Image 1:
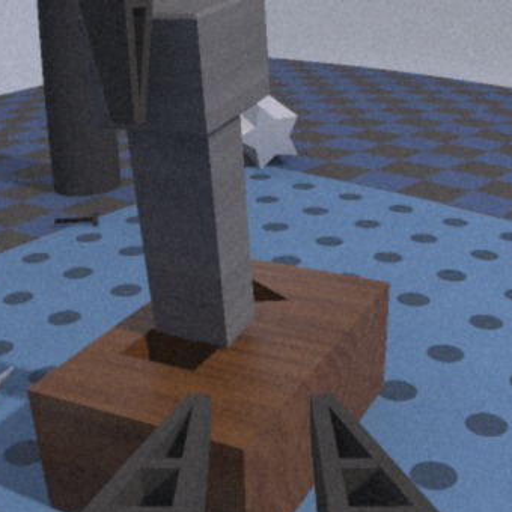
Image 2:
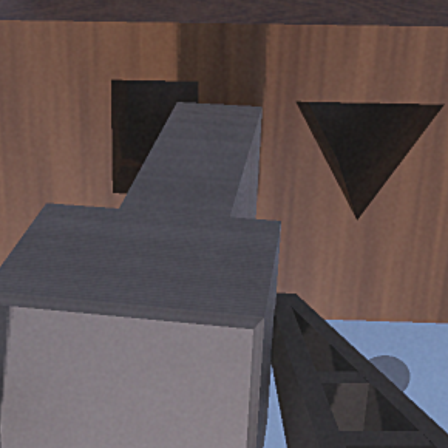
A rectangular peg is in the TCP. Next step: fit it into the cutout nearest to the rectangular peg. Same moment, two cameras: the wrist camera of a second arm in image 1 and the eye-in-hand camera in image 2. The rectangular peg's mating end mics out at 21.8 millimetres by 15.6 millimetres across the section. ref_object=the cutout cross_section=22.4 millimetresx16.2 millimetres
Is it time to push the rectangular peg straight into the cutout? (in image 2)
Not yet. Tilt the rectangular peg's rear end 7 deg right, pivoting on its tip. Move the rectangular peg 12.4 mm left and 2.4 mm towards the camera. Then guide it straight in.
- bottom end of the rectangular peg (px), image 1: [205, 327]
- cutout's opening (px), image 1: [171, 348]
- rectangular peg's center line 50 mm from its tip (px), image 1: [186, 151]
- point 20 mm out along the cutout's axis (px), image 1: [166, 276]
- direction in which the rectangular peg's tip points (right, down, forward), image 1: [0.06, 0.79, 0.61]
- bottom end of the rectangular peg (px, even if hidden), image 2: [218, 158]
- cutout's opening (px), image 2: [154, 139]
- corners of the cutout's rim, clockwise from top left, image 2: [110, 79], [198, 81], [195, 195], [112, 193]
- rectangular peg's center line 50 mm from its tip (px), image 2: [174, 278]
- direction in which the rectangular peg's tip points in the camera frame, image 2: [0.19, -0.46, 0.87]
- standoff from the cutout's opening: 1.2 mm
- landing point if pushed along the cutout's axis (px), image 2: [218, 156]
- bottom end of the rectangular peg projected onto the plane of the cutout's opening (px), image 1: [205, 331]
